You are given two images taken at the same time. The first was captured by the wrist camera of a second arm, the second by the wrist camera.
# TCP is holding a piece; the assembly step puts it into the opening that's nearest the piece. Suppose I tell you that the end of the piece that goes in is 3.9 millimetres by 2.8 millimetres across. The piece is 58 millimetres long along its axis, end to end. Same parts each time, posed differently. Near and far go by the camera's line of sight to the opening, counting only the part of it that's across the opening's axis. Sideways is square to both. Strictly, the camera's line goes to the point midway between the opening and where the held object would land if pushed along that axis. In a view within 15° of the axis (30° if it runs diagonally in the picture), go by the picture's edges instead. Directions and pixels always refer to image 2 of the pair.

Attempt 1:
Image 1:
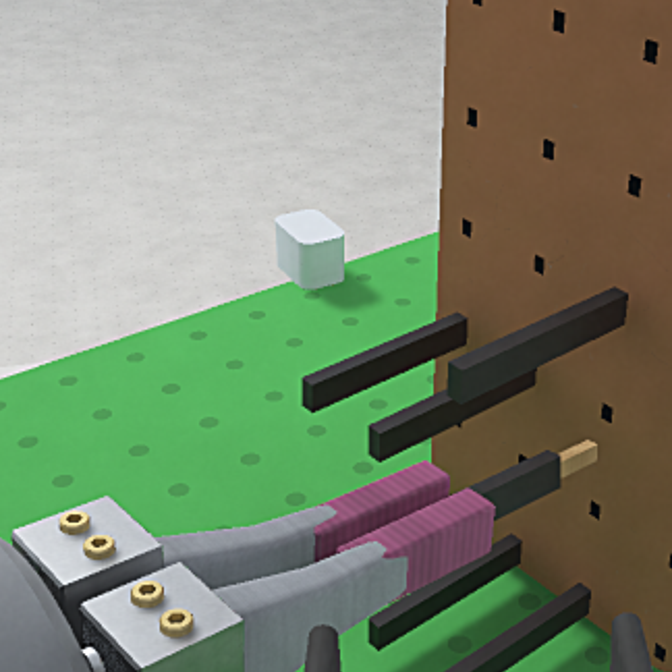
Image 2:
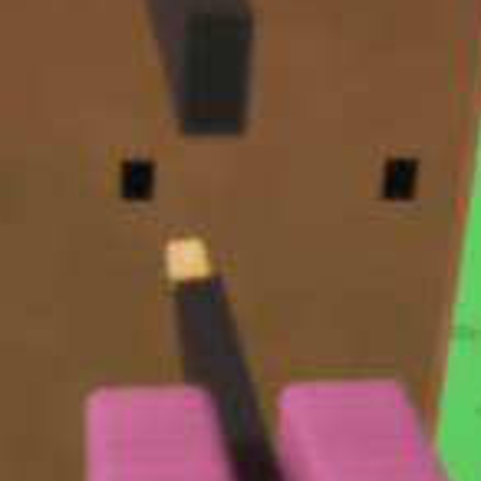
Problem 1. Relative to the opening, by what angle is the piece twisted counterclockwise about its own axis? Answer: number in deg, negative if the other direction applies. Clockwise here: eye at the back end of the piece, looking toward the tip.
8
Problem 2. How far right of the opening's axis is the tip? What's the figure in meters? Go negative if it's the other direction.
0.0026
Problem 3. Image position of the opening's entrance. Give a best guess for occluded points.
[137, 180]
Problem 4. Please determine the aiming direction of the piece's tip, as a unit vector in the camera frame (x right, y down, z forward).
[0.04, -0.41, 0.91]

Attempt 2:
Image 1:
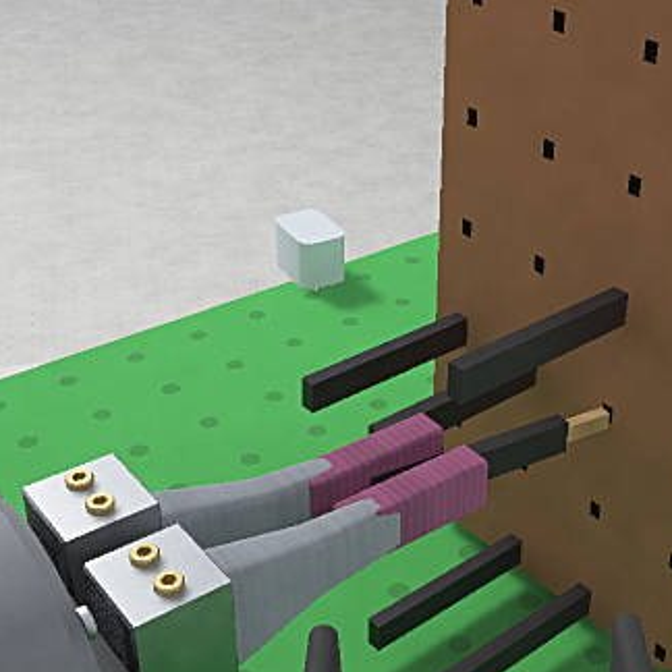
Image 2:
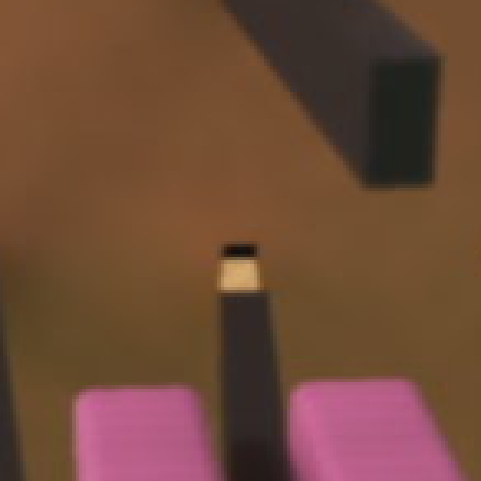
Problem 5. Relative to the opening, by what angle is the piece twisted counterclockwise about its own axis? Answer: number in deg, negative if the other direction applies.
0
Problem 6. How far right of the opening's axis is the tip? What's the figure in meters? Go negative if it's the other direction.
-0.0006
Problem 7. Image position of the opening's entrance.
[238, 266]
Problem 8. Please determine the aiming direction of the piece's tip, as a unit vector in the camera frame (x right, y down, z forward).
[0.14, -0.37, 0.92]

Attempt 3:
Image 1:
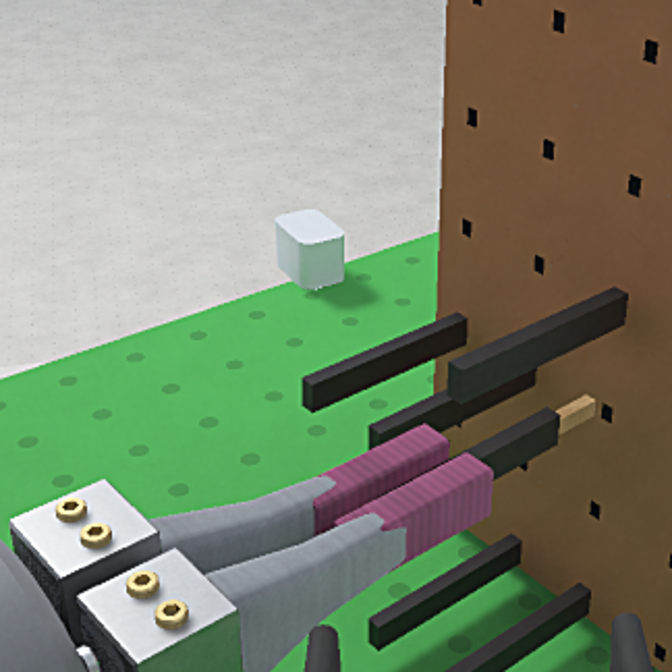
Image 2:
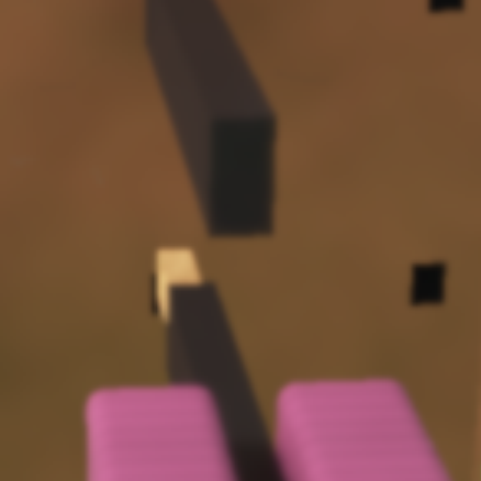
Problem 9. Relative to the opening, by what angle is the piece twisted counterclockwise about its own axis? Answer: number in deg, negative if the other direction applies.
0
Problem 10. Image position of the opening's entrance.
[167, 293]
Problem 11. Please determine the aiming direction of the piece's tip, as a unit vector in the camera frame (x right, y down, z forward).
[0.02, -0.39, 0.92]

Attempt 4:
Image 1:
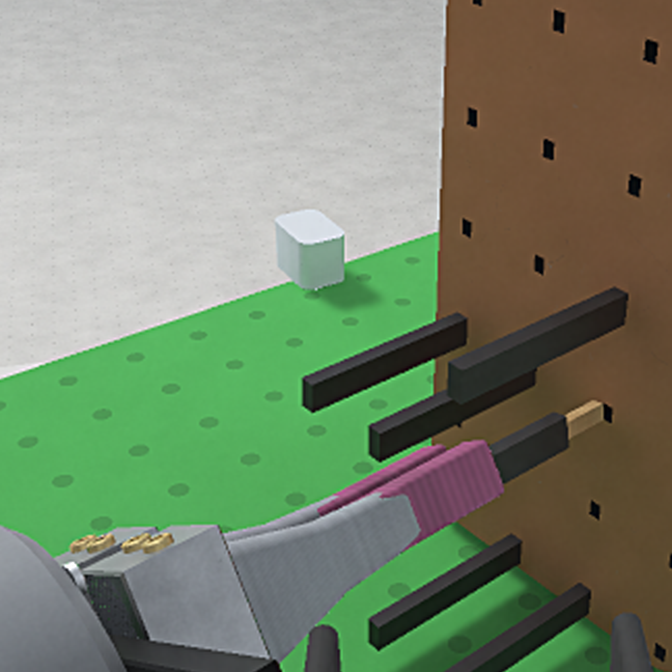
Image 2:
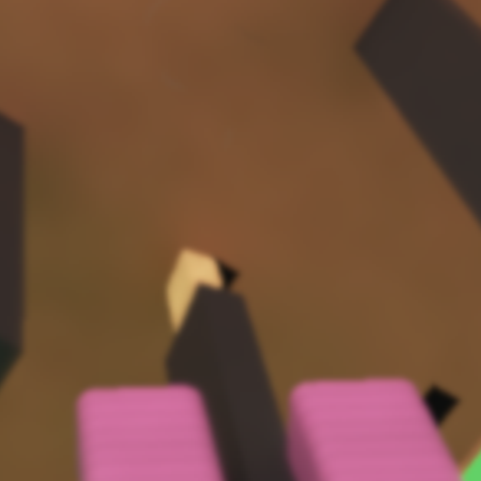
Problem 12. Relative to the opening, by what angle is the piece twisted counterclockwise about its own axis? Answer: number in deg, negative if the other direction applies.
12
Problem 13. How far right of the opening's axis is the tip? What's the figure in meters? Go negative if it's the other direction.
-0.0016
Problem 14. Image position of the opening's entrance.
[212, 283]
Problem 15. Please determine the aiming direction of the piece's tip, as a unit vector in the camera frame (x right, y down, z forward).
[0.06, -0.38, 0.92]

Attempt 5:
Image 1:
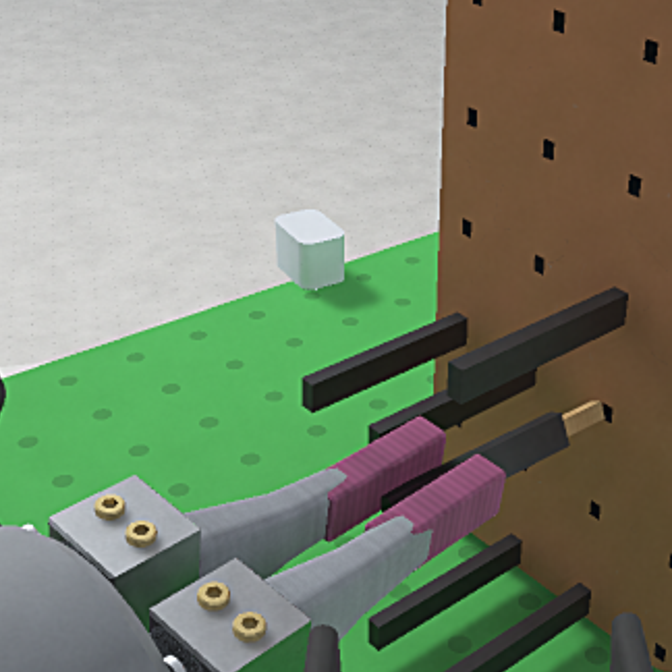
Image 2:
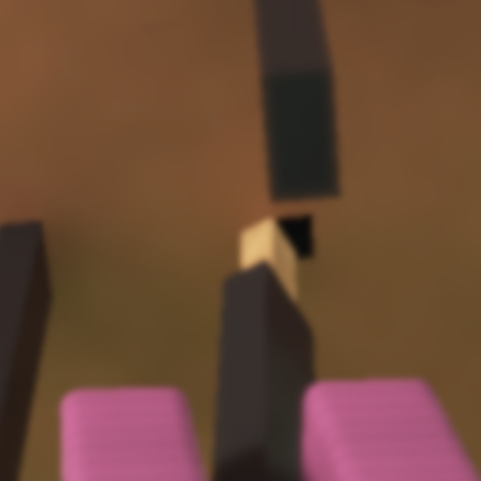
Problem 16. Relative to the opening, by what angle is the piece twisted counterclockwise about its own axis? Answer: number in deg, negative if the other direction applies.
26
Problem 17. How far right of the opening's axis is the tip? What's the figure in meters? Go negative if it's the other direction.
-0.0022
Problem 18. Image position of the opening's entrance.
[295, 238]
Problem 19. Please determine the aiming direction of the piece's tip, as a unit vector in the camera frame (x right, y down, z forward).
[0.18, -0.45, 0.88]
